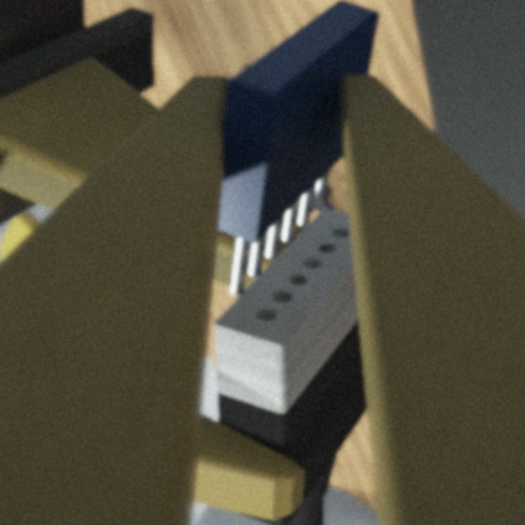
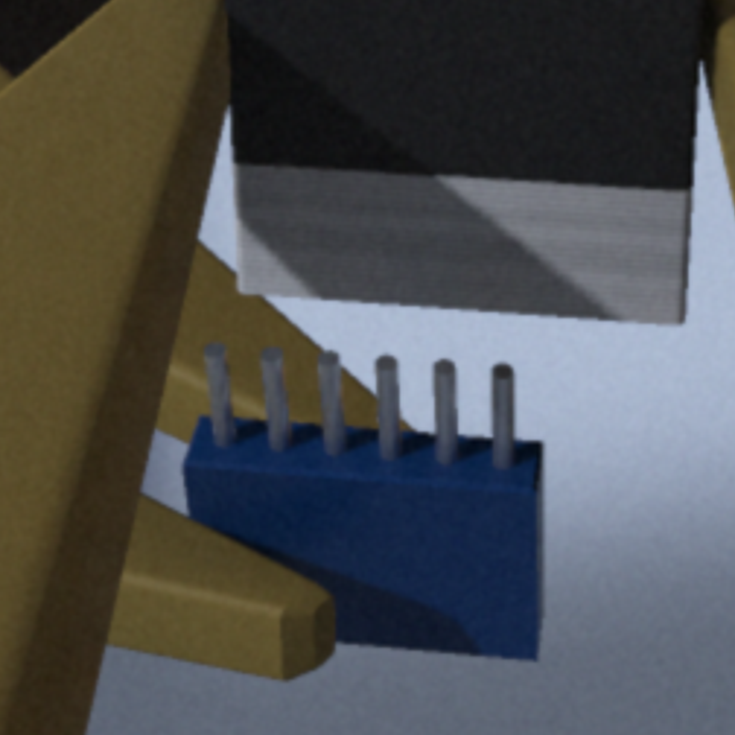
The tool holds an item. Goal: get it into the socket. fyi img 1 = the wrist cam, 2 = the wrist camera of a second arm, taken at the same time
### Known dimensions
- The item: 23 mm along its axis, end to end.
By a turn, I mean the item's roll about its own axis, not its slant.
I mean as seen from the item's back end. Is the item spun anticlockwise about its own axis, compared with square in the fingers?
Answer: No

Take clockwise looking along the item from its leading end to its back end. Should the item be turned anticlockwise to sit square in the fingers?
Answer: No
